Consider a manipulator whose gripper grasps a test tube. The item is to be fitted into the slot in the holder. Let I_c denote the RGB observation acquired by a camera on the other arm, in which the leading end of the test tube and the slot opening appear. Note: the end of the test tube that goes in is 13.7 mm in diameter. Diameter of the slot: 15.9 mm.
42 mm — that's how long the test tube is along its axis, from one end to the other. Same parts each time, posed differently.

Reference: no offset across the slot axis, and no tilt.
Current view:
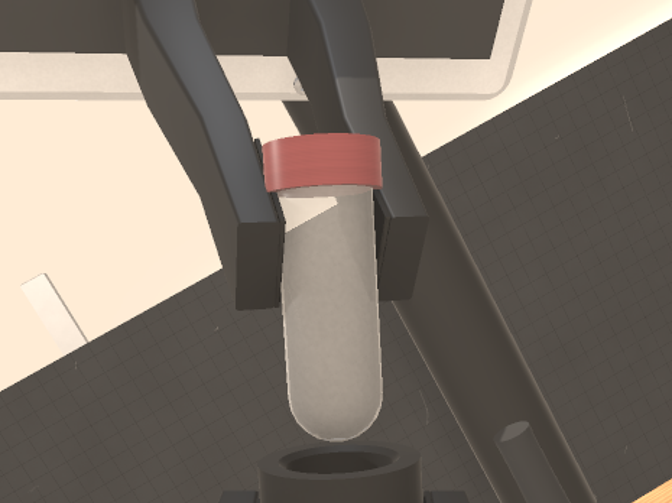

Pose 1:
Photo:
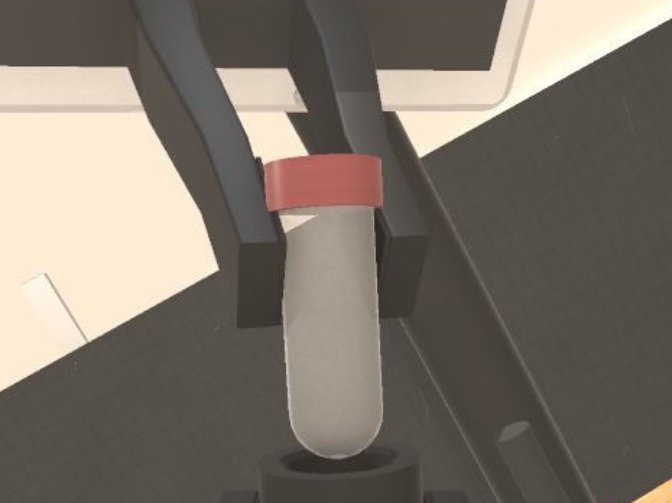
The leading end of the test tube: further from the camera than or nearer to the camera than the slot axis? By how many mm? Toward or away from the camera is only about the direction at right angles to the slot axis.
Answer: 0 mm

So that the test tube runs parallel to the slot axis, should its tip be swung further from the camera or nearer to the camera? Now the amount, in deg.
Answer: 0°

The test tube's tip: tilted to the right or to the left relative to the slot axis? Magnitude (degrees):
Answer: 0°
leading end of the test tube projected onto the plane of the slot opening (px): [338, 457]
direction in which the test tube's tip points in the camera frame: [0.05, 0.99, 0.12]
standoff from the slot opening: 0 mm

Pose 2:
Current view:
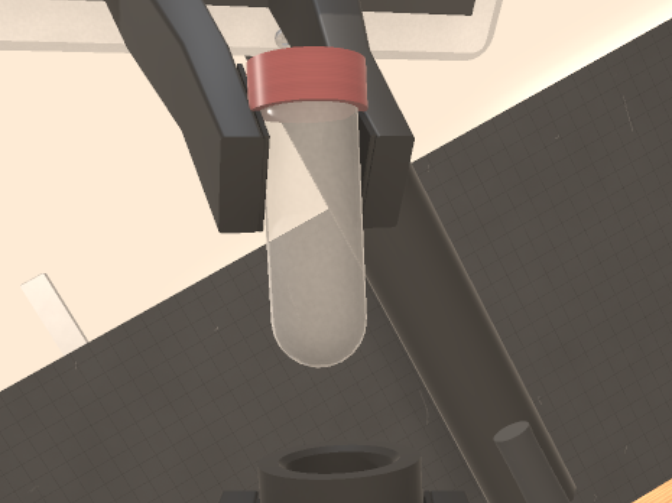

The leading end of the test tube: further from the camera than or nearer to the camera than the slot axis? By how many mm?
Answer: 0 mm

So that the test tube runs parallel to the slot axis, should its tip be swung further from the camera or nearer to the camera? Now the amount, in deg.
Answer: 0°

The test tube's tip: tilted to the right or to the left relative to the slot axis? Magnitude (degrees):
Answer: 0°
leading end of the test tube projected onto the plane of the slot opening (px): [326, 458]
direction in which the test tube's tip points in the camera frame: [0.05, 0.99, 0.12]
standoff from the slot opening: 14 mm

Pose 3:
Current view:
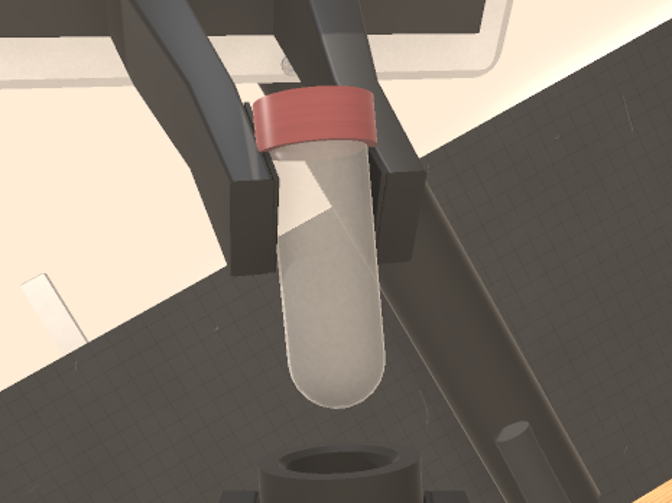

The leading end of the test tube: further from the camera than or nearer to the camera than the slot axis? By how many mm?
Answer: 3 mm nearer

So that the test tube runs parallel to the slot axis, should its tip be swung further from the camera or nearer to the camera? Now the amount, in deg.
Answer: 1° further

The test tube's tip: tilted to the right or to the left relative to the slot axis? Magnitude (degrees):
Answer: 2° right
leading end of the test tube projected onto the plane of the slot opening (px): [344, 462]
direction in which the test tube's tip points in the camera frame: [0.09, 0.99, 0.11]
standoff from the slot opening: 8 mm

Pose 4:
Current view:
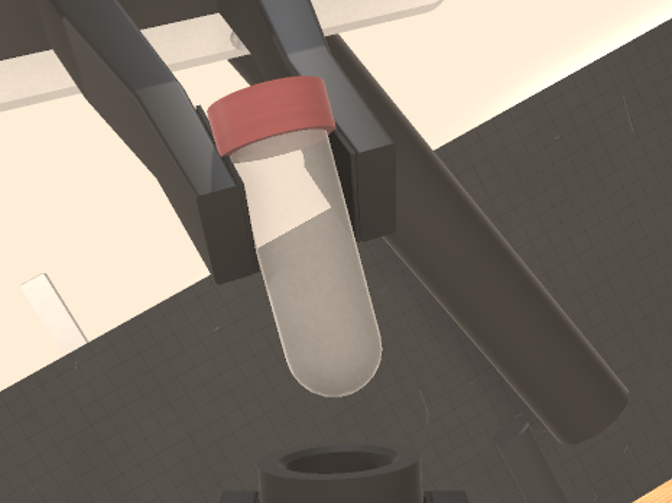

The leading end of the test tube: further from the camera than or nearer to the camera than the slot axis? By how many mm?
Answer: 2 mm nearer

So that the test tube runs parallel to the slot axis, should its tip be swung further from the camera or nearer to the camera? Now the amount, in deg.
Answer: 0°

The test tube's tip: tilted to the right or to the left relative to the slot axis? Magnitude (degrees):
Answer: 12° right
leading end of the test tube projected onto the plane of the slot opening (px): [349, 461]
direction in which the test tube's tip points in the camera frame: [0.26, 0.96, 0.11]
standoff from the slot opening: 10 mm

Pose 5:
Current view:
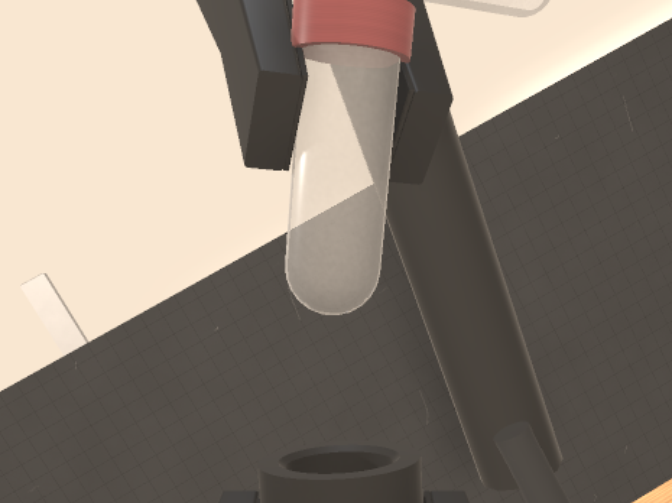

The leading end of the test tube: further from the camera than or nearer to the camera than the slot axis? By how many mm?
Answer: 2 mm further

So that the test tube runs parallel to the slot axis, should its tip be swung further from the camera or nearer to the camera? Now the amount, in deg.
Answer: 5° nearer

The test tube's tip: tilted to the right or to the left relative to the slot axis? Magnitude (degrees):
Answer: 8° left
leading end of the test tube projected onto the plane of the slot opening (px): [337, 455]
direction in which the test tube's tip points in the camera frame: [-0.09, 0.98, 0.20]
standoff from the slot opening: 21 mm

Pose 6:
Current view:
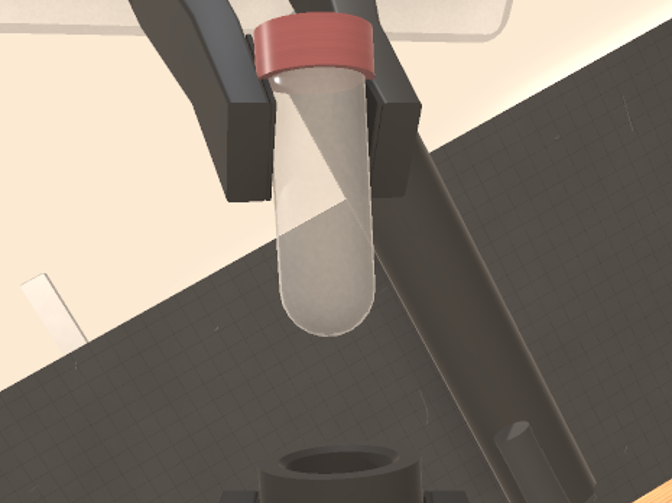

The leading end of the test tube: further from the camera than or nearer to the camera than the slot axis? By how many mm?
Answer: 1 mm further

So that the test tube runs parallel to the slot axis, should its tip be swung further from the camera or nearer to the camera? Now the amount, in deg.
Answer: 0°

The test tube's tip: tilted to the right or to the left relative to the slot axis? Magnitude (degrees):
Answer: 0°
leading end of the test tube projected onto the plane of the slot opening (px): [337, 457]
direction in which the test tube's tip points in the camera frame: [0.05, 0.99, 0.12]
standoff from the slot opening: 18 mm

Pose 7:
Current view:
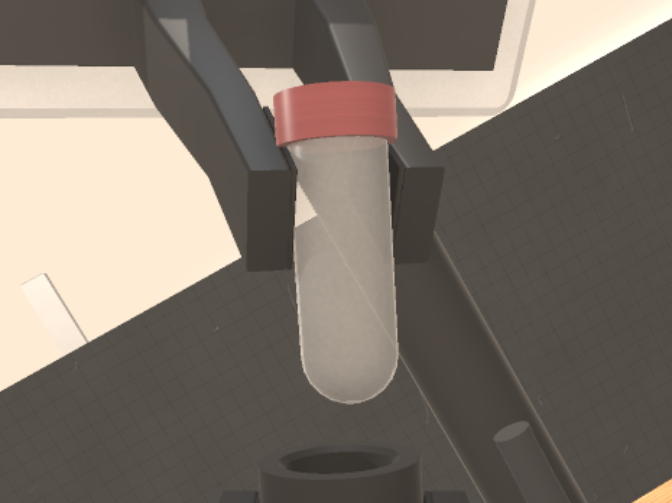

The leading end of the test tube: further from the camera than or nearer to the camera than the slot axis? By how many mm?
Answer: 2 mm nearer

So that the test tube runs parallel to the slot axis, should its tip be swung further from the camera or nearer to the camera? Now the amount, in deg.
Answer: 1° nearer

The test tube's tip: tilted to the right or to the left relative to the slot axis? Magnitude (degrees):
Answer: 0°
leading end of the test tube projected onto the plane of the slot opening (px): [355, 460]
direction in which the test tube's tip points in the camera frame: [0.06, 0.99, 0.14]
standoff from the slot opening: 9 mm
